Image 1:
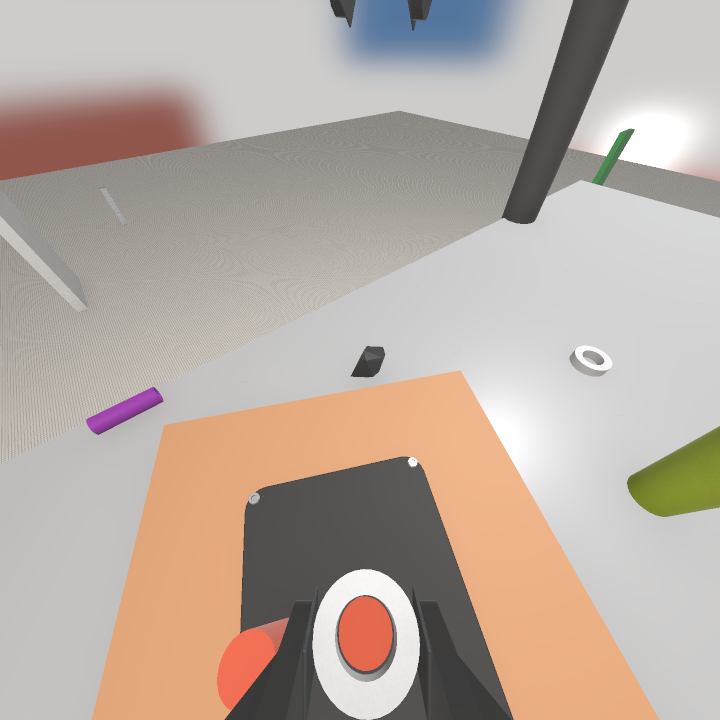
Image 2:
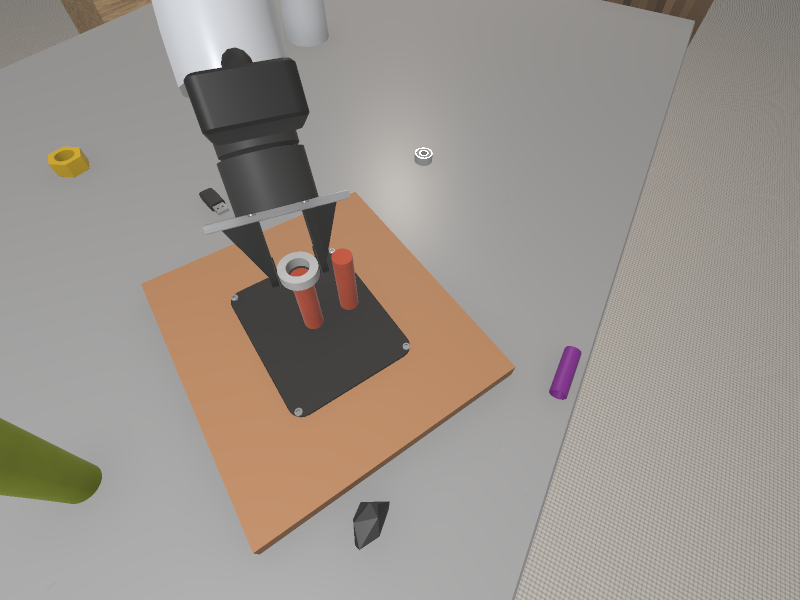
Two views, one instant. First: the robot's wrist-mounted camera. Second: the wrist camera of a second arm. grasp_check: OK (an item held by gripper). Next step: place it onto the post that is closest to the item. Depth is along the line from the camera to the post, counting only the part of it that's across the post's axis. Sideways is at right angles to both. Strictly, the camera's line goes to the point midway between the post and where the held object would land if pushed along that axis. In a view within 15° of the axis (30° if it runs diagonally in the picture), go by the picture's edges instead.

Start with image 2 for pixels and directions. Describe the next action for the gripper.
It's lined up and straight, so slide it straight on.

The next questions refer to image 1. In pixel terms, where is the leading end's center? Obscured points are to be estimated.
(365, 632)

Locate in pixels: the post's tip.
(365, 631)

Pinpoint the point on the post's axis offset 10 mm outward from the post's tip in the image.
(366, 635)

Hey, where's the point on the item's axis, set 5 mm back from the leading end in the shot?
(365, 634)

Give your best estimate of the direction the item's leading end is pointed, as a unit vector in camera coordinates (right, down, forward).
[0.00, 0.64, 0.77]

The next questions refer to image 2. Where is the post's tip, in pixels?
(300, 276)

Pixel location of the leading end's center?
(300, 274)

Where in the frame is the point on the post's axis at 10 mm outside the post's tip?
(297, 267)

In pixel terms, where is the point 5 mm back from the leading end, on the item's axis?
(298, 270)

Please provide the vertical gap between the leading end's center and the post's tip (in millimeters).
2.2 mm

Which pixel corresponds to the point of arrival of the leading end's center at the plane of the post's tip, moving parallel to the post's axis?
(300, 276)

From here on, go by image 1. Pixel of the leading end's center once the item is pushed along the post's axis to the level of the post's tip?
(365, 631)

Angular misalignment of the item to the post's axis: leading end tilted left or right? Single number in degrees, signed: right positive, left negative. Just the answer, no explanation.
0
